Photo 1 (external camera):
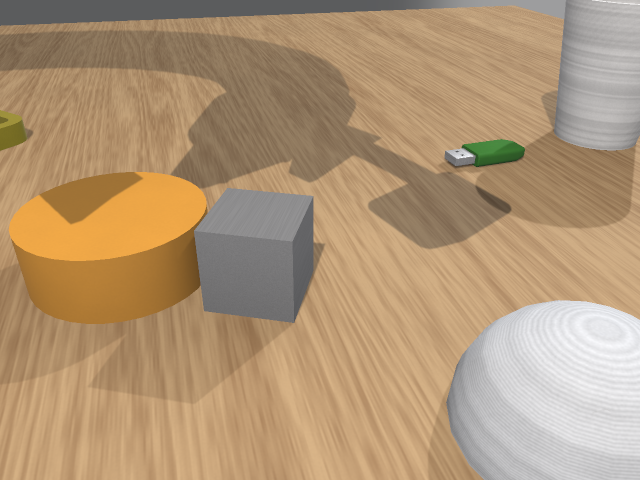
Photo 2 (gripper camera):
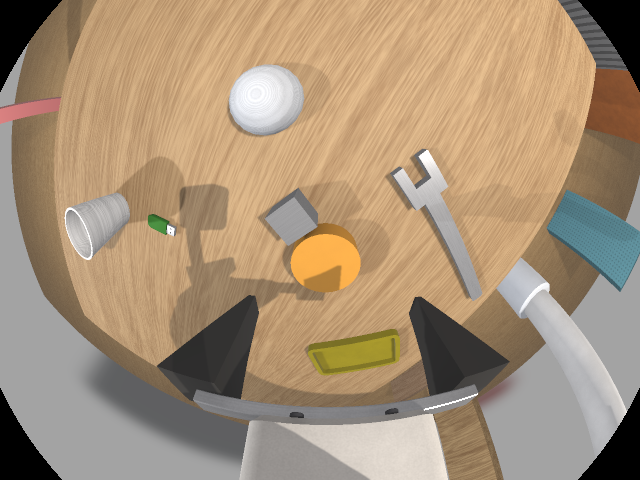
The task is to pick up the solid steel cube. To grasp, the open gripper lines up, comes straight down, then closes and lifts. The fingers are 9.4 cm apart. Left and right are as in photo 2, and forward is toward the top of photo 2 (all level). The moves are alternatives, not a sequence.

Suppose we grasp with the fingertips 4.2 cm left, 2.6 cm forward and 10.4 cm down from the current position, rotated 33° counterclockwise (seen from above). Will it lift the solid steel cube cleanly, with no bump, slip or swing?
Yes.

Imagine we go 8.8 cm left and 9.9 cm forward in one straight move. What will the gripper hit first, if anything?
Nothing

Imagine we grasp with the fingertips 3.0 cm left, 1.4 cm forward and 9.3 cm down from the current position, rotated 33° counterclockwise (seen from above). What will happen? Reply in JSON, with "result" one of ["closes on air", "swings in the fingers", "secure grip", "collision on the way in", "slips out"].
{"result": "secure grip"}
